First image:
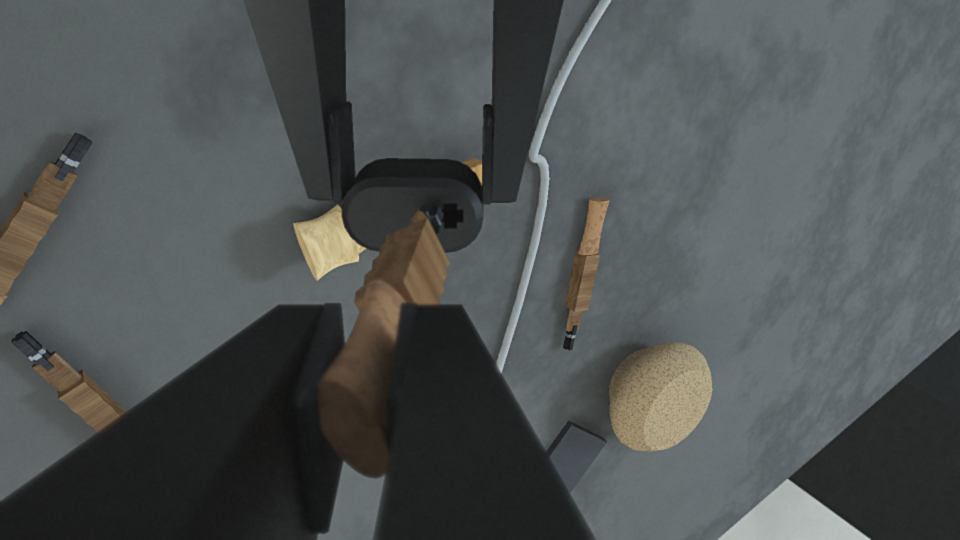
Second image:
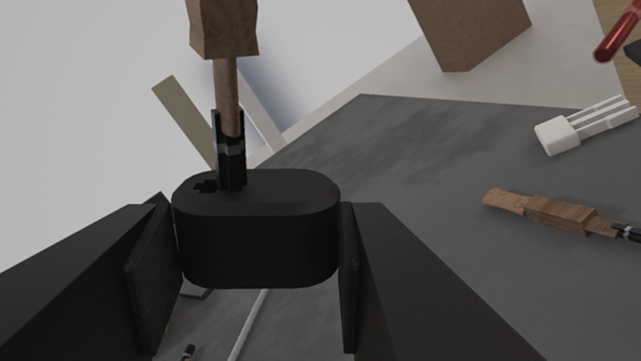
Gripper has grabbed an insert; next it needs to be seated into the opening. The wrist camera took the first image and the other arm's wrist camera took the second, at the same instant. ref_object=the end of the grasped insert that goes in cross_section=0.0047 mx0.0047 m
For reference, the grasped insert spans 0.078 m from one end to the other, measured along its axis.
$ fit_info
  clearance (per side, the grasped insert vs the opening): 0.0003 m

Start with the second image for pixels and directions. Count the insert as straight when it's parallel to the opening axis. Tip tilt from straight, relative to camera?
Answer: 5° away from the camera.

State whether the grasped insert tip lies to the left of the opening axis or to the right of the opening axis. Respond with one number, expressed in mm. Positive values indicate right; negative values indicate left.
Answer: 3.7

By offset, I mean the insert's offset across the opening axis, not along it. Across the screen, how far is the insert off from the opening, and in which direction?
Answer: 3.7 mm to the right

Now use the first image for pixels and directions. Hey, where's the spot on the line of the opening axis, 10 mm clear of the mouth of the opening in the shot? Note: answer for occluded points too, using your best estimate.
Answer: (448, 233)

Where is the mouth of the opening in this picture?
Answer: (450, 215)

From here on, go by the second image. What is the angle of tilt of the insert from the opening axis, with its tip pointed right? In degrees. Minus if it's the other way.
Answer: -1

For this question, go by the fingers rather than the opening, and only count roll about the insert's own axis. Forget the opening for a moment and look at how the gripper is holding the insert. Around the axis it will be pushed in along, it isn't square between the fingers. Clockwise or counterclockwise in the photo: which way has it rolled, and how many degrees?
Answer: counterclockwise, 25 degrees

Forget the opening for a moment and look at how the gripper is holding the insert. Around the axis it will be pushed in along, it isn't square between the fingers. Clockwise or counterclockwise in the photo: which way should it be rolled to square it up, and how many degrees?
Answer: clockwise, 25 degrees

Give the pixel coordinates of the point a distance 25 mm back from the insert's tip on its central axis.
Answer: (222, 34)

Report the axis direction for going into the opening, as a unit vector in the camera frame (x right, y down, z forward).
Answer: [0.00, 0.90, 0.43]

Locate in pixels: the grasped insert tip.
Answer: (232, 185)

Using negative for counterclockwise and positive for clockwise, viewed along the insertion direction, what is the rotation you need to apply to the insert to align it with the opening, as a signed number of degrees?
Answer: +26°

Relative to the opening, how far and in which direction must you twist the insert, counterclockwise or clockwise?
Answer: Twist it 26° clockwise.

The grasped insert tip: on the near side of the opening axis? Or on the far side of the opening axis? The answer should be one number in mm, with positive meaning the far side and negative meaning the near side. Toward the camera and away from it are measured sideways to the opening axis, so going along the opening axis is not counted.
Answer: -1.2

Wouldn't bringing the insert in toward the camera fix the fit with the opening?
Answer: No

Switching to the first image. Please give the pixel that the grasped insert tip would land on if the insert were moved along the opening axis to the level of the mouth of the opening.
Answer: (431, 213)

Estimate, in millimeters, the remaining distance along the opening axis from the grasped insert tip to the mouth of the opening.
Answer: 0.3 mm

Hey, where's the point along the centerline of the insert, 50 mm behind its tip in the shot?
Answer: (395, 312)

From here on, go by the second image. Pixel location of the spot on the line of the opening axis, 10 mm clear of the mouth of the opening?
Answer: (203, 130)

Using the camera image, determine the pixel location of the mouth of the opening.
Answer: (209, 186)

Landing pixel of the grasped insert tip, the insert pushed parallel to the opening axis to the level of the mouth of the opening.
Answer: (232, 187)

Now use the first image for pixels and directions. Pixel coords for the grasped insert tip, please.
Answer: (431, 214)
